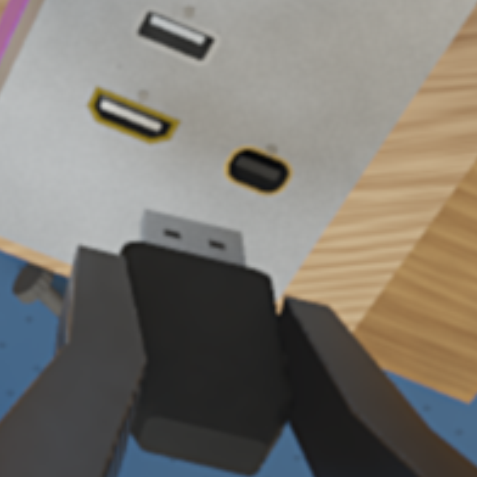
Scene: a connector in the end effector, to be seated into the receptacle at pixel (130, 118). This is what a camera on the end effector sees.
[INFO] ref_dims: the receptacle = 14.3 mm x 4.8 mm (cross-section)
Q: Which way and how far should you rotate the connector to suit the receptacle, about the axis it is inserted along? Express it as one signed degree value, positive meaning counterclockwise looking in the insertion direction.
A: -10°

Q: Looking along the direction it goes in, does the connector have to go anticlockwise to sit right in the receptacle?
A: No

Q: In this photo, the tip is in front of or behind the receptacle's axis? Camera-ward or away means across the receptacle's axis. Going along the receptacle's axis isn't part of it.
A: in front

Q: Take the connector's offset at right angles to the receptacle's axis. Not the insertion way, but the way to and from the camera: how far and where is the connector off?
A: 6.1 mm too close to the camera
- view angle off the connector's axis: 39°

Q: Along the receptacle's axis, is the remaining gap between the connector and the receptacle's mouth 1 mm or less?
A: no
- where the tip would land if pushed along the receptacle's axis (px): (179, 88)
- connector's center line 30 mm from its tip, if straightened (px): (200, 407)
